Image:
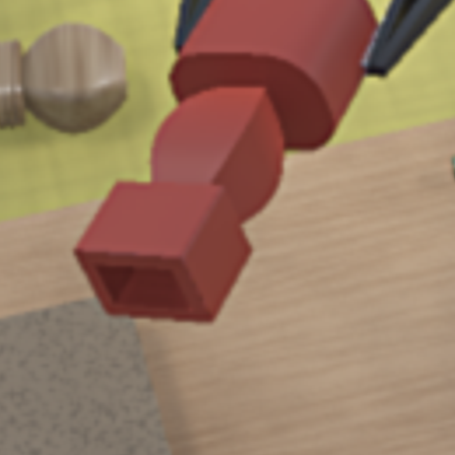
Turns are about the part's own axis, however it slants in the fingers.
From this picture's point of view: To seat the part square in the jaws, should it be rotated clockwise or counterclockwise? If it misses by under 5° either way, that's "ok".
clockwise

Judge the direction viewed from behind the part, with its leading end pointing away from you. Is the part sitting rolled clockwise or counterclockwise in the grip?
clockwise

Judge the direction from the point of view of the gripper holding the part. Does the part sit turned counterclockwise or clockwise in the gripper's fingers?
clockwise
